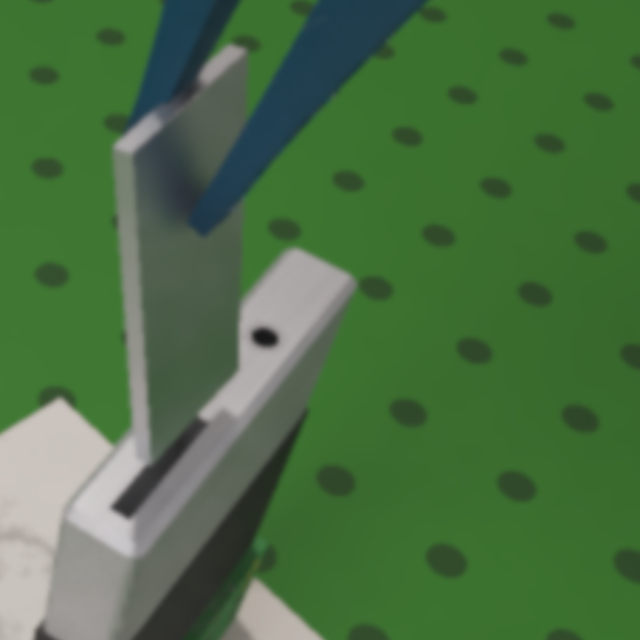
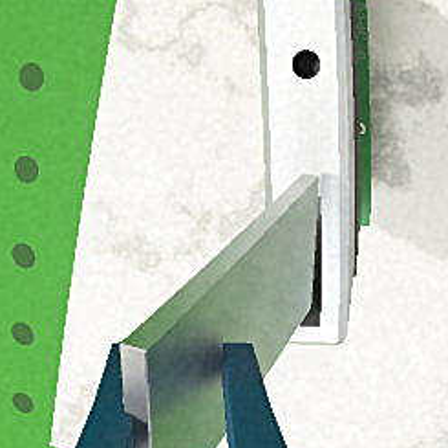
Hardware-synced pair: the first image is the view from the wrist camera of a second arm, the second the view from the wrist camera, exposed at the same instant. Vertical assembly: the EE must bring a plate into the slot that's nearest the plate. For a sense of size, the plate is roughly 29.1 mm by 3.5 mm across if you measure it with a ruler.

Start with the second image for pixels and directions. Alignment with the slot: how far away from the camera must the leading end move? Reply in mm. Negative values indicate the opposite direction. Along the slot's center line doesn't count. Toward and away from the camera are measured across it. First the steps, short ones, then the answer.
The second image: leading end at (307, 242), slot at (310, 263)
The first image: leading end at (188, 414), slot at (160, 464)
Let g be the gap along the axis, d the offset away from the second image's camera, and s the offset to the right in the second image
s ≈ -1.9 mm
In the second image it looks -3.9 mm out along the axis: 0.36 g + 0.93 d + 0.02 s = -3.9
In the first image it looks 10.4 mm out along the axis: 0.63 g - 0.63 d - 0.45 s = 10.4
Solving: g = 7.9 mm, d = -7.2 mm
Answer: 7.2
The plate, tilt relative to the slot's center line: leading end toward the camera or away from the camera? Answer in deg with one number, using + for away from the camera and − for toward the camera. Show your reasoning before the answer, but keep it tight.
Leading end at (307, 242)
50 mm back along its center line: (201, 374)
If it were straight, that would be at (268, 361)
The difference has a component of 36.2 px away from the camera
At about 6.22 px/mm, that's 36.2 / 6.22 = 5.8 mm
Its back end leans asin(5.8 / 50) = 7° that way, so its leading end points toward the camera
Answer: -7
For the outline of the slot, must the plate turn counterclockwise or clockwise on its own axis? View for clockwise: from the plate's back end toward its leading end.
Counterclockwise
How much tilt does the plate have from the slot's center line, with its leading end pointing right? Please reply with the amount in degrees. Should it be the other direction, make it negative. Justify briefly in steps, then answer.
Leading end at (307, 242)
50 mm back along its center line: (201, 374)
If it were straight, that would be at (268, 361)
The difference has a component of 61.0 px left
At about 7.34 px/mm, that's 61.0 / 7.34 = 8.3 mm
Its back end leans asin(8.3 / 50) = 10° that way, so its leading end points right
Answer: 10
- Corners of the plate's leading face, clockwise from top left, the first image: (223, 365), (238, 371), (150, 466), (135, 459)
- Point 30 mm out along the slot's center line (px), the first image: (190, 357)
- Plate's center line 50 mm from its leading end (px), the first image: (184, 196)
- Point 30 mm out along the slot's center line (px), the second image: (293, 323)
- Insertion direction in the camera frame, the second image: [0.27, -0.15, 0.95]
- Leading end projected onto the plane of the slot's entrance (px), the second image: (311, 231)
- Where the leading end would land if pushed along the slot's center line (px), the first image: (180, 440)
